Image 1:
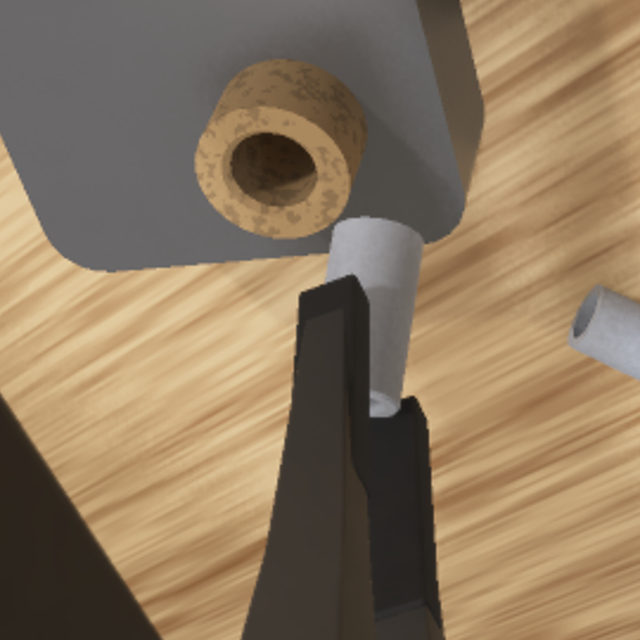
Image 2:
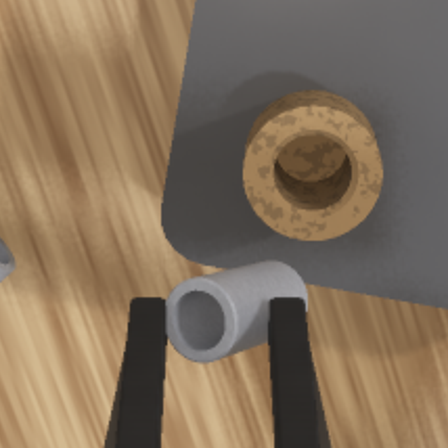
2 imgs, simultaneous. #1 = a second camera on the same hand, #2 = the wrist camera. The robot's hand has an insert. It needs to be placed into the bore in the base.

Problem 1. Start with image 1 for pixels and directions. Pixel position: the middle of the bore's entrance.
(272, 174)

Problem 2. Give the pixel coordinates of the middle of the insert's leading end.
(378, 237)

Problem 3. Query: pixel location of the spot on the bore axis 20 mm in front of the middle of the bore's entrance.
(234, 263)

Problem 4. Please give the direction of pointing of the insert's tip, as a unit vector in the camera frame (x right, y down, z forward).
[0.15, -0.90, 0.42]

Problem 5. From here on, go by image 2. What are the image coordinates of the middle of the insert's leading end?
(272, 299)

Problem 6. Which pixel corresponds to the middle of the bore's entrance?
(312, 174)

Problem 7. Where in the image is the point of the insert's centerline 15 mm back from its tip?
(225, 313)

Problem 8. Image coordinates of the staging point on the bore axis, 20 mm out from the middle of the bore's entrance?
(315, 210)

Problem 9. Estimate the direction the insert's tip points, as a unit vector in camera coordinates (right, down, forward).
[0.48, -0.06, 0.87]

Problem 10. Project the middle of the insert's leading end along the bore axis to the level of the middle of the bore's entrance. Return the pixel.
(273, 271)

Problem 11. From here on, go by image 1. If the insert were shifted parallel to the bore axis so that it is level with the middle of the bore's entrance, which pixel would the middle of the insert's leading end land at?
(395, 181)

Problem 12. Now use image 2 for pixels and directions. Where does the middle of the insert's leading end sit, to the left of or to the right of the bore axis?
Left

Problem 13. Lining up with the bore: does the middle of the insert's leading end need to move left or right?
Right

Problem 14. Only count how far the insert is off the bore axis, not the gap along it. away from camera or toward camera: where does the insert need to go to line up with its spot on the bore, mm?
toward camera, 16.1 mm

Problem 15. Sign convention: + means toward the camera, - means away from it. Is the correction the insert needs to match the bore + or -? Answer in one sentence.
The correction is +.

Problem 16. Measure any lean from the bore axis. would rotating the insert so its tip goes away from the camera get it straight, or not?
no

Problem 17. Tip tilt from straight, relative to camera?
12° away from the camera.

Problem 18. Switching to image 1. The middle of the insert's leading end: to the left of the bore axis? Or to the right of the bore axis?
Right

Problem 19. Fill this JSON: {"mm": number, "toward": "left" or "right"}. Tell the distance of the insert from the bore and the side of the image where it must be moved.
{"mm": 16.1, "toward": "left"}
